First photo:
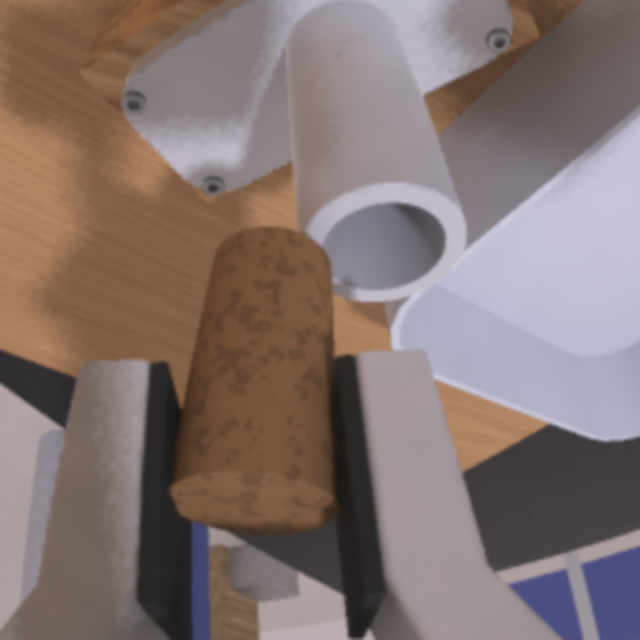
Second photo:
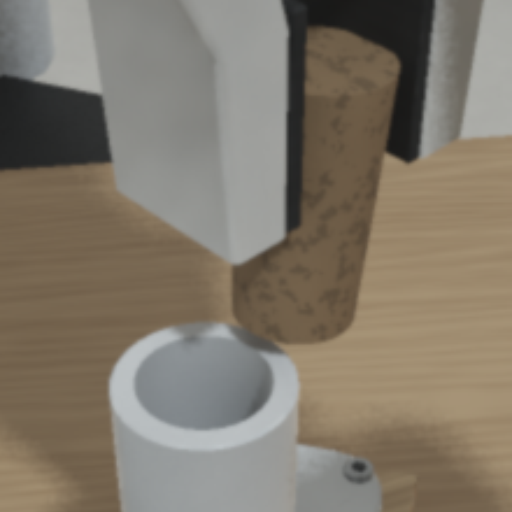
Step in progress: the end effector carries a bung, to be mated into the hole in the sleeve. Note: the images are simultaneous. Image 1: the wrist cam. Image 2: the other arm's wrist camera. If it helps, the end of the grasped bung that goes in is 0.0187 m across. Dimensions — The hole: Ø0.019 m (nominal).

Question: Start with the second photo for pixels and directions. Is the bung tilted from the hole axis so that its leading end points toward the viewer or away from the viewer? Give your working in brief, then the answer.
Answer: If it were straight, the bung would be seen about 51° from end-on
It's seen about 56° from end-on
Its back end leans 56 - 51 = 5° away from the viewer, so its leading end points toward the viewer
Answer: Toward
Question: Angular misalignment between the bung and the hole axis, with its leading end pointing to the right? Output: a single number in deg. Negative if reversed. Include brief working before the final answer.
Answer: Leading end at (292, 308)
30 mm back along its center line: (313, 109)
If it were straight, that would be at (298, 117)
The difference has a component of 16.0 px to the right
At about 8.07 px/mm, that's 16.0 / 8.07 = 2.0 mm
Its back end leans asin(2.0 / 30) = 4° that way, so its leading end points to the left
Answer: -4
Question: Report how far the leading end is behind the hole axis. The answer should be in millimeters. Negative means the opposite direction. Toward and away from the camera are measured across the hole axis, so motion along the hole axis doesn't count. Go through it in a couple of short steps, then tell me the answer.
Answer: The second photo: leading end at (292, 308), hole at (203, 381)
The first photo: leading end at (272, 268), hole at (384, 249)
Let g be the gap along the axis, d the offset away from the second photo's camera, and s the offset to the right in the second photo
s ≈ 12.2 mm
In the second photo it looks 9.7 mm out along the axis: 0.74 g + 0.67 d - 0.03 s = 9.7
In the first photo it looks -16.5 mm across the axis (right is positive): -0.84 d - 0.54 s = -16.5
Solving: g = 2.9 mm, d = 11.8 mm
Answer: 11.8
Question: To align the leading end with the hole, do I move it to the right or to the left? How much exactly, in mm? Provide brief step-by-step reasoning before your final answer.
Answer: Leading end at (292, 308), hole at (203, 381)
Gap along the axis ≈ 3.1 mm
Pushed straight in, it lands at (292, 325)
Its miss has a component of 88.7 px to the right
Scale that way ≈ 7.25 px/mm
Offset = 88.7 / 7.25 = 12.2 mm
Answer: 12.2 mm left
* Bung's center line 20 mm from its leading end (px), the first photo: (261, 386)
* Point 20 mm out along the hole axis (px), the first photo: (405, 358)
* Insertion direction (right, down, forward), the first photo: [-0.10, -0.74, 0.66]
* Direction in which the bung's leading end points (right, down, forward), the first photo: [0.00, -0.75, 0.66]
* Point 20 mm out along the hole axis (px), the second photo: (199, 261)
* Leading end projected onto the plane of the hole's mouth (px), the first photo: (271, 253)
